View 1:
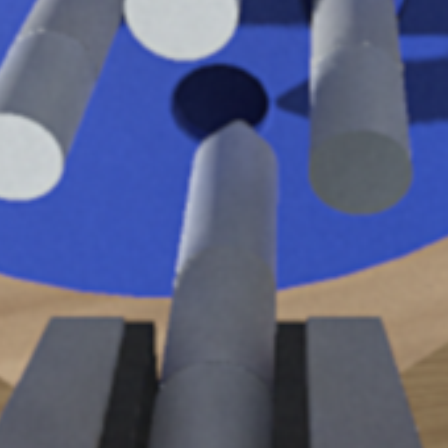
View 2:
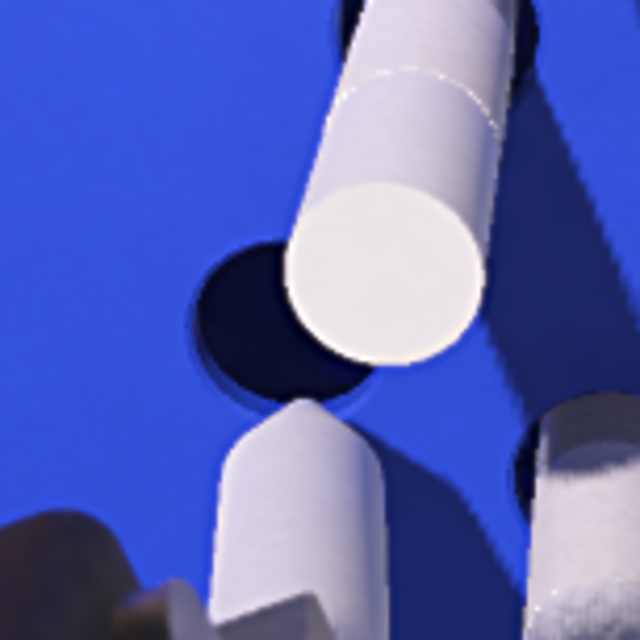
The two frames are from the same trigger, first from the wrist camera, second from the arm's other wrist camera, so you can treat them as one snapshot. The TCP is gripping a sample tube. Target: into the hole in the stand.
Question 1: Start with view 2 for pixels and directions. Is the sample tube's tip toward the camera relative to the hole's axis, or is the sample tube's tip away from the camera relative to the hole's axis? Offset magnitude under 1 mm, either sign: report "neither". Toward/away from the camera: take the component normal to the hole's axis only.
away

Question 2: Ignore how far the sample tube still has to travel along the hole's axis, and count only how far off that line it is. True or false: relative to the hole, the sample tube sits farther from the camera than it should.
True

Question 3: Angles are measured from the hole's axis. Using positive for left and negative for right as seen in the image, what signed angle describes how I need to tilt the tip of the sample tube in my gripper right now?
-6°

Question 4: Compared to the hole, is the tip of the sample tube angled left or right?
Left.

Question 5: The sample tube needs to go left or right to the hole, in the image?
Left

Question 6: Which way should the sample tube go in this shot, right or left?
It should go left.

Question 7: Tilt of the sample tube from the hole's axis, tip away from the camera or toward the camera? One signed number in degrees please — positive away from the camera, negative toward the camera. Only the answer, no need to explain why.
2
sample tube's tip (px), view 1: [239, 130]
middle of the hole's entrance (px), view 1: [221, 107]
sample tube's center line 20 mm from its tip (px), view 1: [229, 245]
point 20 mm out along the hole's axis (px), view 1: [199, 231]
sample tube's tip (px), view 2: [304, 415]
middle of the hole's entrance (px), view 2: [288, 335]
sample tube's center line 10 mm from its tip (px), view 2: [301, 518]
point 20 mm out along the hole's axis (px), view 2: [230, 534]
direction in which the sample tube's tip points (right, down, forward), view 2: [0.00, -0.24, 0.97]
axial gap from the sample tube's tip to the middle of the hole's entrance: 5 mm
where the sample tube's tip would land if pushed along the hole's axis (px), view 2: [316, 369]
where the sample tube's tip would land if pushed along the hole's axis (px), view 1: [243, 102]

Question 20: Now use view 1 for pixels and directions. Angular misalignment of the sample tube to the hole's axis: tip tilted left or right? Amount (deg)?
1 degree left

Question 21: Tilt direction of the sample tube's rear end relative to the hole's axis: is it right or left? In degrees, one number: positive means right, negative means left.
1
